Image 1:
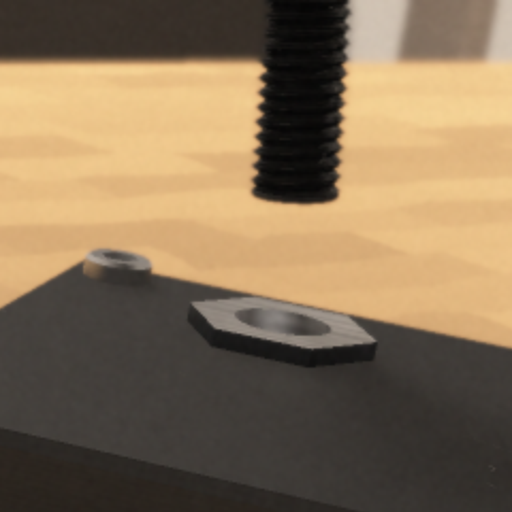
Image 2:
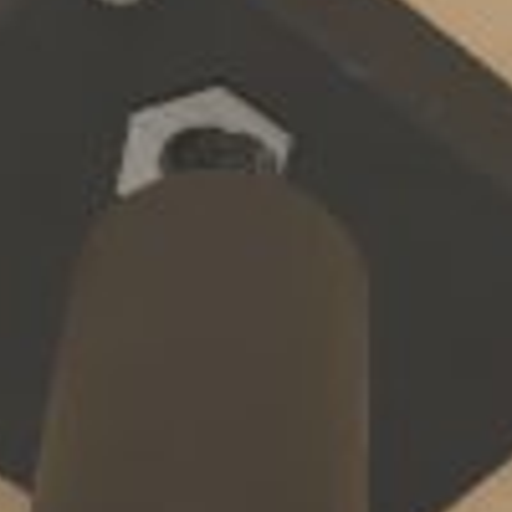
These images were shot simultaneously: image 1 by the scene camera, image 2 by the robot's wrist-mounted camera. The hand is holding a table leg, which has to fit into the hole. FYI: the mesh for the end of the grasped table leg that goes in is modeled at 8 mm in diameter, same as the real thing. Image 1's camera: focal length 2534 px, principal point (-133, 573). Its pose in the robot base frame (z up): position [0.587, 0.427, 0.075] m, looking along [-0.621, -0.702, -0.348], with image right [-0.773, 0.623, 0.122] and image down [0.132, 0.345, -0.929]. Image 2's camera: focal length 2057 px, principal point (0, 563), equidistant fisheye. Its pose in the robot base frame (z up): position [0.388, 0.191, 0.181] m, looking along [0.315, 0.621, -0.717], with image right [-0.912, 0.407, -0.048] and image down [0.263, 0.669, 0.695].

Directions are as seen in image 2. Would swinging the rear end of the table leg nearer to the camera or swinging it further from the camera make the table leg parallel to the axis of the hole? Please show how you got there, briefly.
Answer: If it were straight, the table leg would be seen about 33° from end-on
It's seen about 30° from end-on
Its rear end leans 33 - 30 = 3° nearer to the camera, so its tip points further from the camera
Answer: further

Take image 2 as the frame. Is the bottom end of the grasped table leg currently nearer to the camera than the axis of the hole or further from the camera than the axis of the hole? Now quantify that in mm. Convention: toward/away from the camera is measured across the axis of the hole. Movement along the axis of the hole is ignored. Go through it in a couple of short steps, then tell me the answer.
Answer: Image 2: tip at (233, 167), hole at (203, 164)
Image 1: tip at (294, 196), hole at (282, 321)
Let g be the gap along the axis, d the offset away from image 2's camera, and s the offset to the right in image 2
s ≈ 2.6 mm
In image 2 it looks 0.4 mm out along the axis: 0.54 g + 0.84 d - 0.01 s = 0.4
In image 1 it looks 10.9 mm out along the axis: 0.97 g - 0.19 d + 0.13 s = 10.9
Solving: g = 9.8 mm, d = -5.8 mm
Answer: 5.8 mm nearer

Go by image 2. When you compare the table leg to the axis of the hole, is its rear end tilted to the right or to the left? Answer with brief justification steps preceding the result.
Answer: Tip at (233, 167)
30 mm back along its center line: (213, 369)
If it were straight, that would be at (249, 389)
The difference has a component of 34.5 px to the left
At about 13.57 px/mm, that's 34.5 / 13.57 = 2.5 mm
Its rear end leans asin(2.5 / 30) = 5° that way, so its tip points to the right
Answer: left

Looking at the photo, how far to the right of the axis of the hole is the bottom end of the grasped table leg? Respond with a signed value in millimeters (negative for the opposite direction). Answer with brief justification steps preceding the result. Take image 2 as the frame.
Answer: Tip at (233, 167), hole at (203, 164)
Gap along the axis ≈ 9.8 mm
Pushed straight in, it lands at (228, 108)
Its miss has a component of 28.4 px to the right
Scale that way ≈ 11.11 px/mm
Offset = 28.4 / 11.11 = 2.6 mm
Answer: +2.6

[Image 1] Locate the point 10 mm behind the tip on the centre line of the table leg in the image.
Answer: (302, 82)

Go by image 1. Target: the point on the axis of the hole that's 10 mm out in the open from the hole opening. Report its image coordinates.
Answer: (303, 209)

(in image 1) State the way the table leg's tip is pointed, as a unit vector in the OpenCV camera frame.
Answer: [-0.02, 0.95, 0.32]

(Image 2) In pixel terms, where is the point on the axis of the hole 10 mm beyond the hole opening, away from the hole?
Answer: (207, 226)

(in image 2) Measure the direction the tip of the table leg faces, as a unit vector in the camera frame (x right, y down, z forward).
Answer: [0.14, -0.65, 0.75]

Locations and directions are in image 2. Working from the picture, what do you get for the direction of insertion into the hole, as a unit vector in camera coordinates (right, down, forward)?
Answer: [0.05, -0.69, 0.72]

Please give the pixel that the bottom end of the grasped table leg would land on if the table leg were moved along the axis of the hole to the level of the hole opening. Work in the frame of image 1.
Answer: (274, 304)

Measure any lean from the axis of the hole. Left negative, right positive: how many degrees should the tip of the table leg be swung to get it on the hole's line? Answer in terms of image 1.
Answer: -6°
